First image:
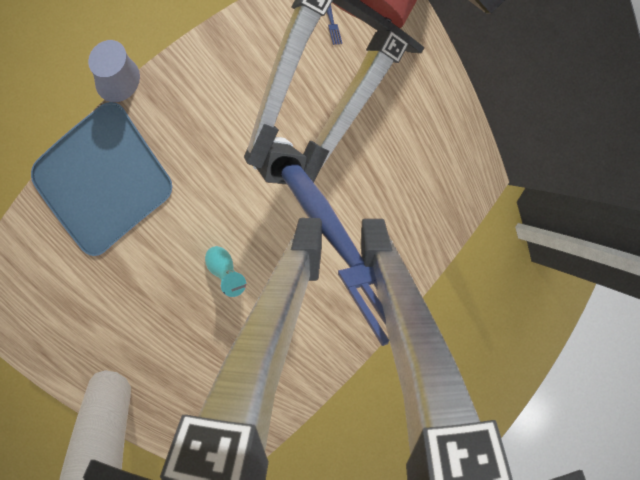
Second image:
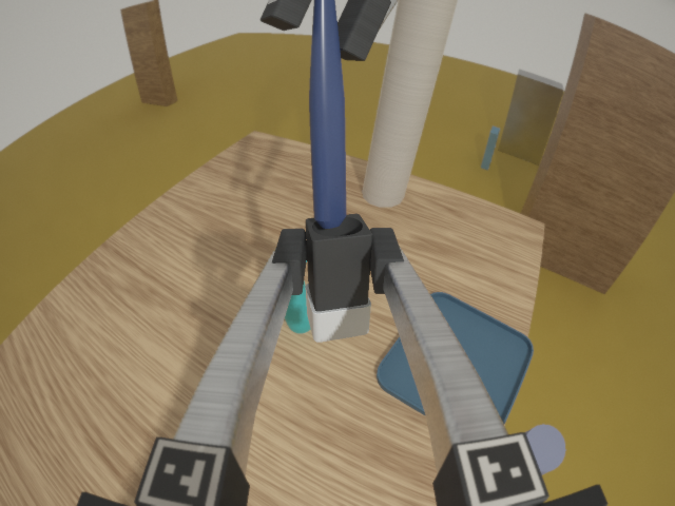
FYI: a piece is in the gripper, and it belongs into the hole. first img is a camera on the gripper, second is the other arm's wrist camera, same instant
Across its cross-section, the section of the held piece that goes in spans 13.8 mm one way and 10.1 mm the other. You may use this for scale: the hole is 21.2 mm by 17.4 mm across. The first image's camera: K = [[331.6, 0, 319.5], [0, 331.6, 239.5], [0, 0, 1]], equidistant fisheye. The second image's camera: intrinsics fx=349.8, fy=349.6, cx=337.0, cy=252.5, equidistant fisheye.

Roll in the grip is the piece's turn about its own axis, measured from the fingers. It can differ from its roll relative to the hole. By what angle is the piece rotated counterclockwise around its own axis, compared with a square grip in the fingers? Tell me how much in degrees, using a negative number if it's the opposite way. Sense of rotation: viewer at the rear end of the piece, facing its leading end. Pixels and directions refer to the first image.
-3
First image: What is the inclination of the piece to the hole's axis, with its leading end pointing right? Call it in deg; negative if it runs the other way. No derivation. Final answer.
1
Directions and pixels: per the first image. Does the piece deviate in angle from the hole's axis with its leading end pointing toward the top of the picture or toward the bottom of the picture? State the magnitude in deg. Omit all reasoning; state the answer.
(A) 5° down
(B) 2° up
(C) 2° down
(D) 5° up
D
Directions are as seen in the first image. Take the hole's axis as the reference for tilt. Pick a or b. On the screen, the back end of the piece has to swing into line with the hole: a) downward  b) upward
b
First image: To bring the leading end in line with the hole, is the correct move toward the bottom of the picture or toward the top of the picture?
Up
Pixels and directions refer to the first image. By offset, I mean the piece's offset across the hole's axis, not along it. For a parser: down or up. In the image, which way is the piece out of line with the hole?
down
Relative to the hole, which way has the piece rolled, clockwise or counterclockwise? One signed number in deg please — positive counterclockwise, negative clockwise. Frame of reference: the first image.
15
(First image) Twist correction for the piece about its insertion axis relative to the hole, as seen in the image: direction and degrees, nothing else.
clockwise 15°
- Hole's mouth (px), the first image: [286, 169]
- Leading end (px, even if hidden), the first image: [290, 170]
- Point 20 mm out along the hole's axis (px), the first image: [295, 178]
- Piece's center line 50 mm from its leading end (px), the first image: [316, 206]
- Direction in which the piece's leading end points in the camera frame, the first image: [-0.34, -0.55, 0.77]
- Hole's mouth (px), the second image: [337, 225]
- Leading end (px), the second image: [330, 225]
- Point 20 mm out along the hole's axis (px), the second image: [337, 180]
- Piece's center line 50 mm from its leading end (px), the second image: [327, 102]
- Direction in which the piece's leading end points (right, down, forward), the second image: [0.02, 0.90, 0.44]
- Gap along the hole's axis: 0.4 mm
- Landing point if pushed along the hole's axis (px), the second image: [330, 226]
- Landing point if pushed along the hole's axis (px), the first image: [290, 170]
